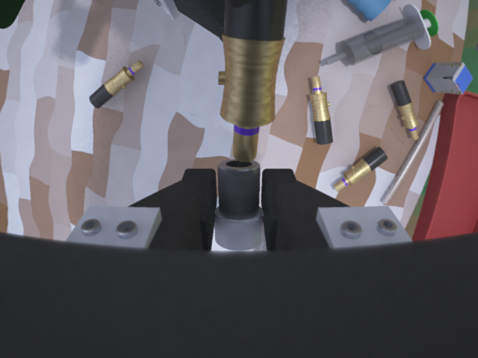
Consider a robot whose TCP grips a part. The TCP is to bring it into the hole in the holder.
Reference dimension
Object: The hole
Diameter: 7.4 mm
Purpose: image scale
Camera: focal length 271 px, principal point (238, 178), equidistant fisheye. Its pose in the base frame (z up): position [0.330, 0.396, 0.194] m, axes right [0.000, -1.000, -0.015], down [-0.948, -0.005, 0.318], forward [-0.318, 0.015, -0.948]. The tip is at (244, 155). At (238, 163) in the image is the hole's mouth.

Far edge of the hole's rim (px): (239, 160)
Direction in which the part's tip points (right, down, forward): [-0.05, 0.76, 0.65]
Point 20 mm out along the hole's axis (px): (238, 91)
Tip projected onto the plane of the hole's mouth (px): (244, 160)

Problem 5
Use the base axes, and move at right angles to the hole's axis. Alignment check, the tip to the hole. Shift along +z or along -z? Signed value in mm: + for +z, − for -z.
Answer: 3.3

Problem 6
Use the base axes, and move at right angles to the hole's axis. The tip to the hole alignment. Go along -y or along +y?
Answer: +y

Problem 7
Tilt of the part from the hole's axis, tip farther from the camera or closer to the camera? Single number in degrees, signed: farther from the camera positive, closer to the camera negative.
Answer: 22.0

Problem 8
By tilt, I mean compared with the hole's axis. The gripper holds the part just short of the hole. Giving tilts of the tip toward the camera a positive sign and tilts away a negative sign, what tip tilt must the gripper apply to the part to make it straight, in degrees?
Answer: +22.0°

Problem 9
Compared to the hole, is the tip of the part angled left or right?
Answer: Left.

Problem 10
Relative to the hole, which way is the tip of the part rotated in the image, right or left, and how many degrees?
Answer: Left, 3.2 degrees

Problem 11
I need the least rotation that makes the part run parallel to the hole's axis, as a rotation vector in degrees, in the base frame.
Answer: [0, 22, 3]

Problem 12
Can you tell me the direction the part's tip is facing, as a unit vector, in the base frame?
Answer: [-0.93, 0.06, -0.37]

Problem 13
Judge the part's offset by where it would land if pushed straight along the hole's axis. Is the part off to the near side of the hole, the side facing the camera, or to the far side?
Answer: far

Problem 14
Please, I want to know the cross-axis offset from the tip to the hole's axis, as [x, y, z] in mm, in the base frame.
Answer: [0.0, 1.5, 3.3]
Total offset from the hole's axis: 3.6 mm
